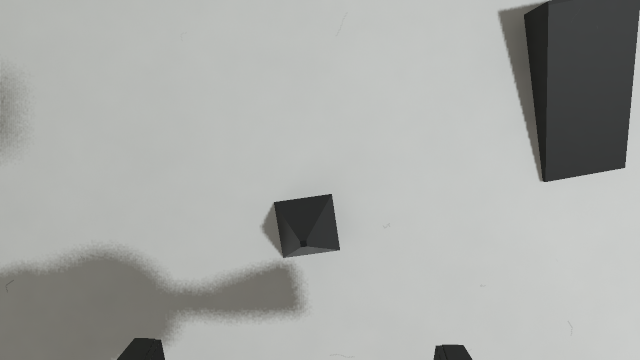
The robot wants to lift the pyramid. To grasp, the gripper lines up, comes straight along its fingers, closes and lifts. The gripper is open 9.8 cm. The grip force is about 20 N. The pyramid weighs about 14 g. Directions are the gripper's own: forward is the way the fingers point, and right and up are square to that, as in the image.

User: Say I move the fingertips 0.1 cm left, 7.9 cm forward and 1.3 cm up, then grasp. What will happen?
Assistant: It's held firmly, and lifts cleanly.
